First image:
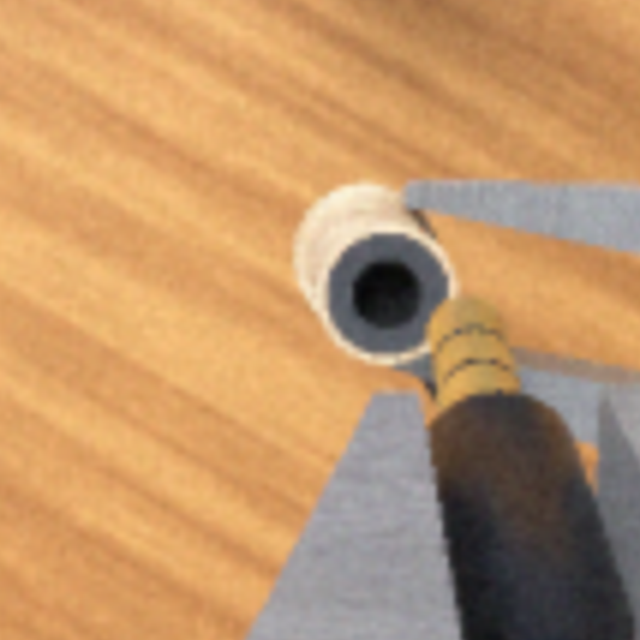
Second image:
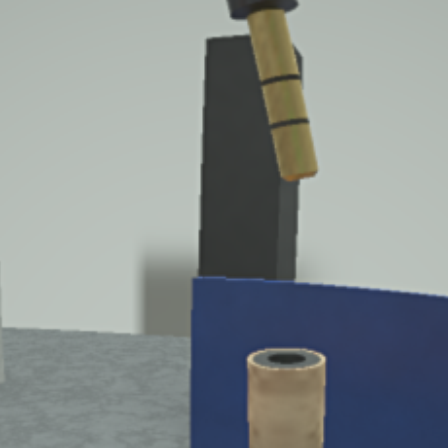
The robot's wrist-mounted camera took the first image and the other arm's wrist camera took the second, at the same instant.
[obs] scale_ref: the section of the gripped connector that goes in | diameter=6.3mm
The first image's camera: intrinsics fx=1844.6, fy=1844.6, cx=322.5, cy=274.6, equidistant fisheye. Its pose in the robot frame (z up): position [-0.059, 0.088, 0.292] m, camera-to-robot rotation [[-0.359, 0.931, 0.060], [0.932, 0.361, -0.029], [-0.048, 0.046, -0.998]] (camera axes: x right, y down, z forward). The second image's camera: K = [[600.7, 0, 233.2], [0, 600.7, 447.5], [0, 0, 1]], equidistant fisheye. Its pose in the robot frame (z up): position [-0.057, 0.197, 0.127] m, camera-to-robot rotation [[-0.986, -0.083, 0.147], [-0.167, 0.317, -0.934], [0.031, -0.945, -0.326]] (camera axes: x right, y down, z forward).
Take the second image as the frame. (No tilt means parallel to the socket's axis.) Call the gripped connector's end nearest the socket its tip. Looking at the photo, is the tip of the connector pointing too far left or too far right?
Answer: It's pointing too far right.
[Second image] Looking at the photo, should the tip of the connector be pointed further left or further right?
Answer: It should be pointed further left.
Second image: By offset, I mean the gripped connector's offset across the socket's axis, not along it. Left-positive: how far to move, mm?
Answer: 3 mm
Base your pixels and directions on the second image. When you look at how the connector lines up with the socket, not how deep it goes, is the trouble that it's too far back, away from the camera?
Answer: No
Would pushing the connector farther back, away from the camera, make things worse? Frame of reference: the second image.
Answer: No
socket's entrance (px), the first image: [387, 294]
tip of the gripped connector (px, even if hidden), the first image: [465, 327]
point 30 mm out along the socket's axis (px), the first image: [414, 341]
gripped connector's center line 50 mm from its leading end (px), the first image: [526, 602]
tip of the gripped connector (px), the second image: [301, 179]
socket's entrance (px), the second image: [286, 358]
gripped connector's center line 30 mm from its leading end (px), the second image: [264, 10]
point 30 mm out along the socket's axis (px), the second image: [285, 192]
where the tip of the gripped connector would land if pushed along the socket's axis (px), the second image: [300, 364]
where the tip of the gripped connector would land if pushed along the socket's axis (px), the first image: [427, 279]
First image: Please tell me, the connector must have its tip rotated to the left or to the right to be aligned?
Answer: To the left.
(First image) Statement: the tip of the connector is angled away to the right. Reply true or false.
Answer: true
